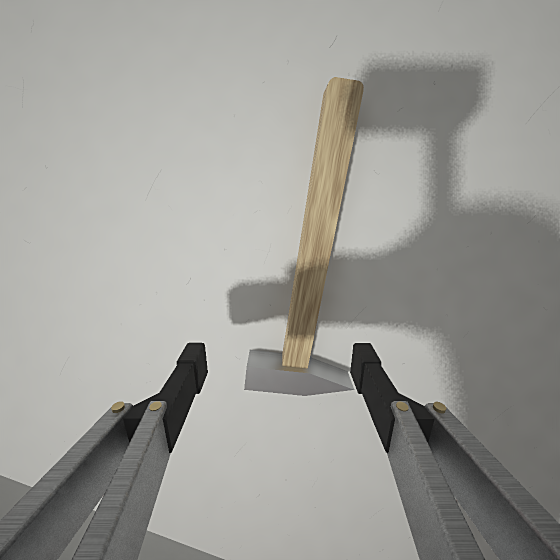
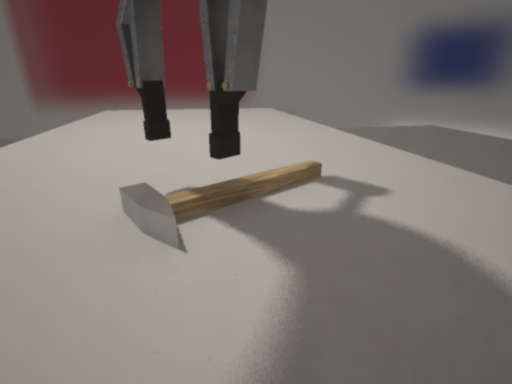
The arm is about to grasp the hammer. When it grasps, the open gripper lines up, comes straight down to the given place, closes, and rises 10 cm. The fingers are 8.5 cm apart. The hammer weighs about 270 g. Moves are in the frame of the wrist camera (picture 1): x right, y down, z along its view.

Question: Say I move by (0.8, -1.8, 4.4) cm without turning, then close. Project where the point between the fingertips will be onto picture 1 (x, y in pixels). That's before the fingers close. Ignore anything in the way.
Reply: (289, 317)

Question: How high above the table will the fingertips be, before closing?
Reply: 0.4 cm

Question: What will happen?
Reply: It's held firmly, and lifts cleanly.

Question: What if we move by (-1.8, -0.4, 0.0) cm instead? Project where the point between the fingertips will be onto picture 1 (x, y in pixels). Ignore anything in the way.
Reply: (248, 352)

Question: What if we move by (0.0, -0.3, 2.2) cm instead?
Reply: (279, 344)

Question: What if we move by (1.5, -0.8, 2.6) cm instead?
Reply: (301, 335)

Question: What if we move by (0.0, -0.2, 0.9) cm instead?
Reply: (279, 350)

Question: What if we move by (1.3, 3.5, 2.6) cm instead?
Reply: (298, 399)

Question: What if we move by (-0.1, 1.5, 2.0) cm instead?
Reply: (278, 371)

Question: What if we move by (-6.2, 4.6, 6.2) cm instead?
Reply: (203, 391)
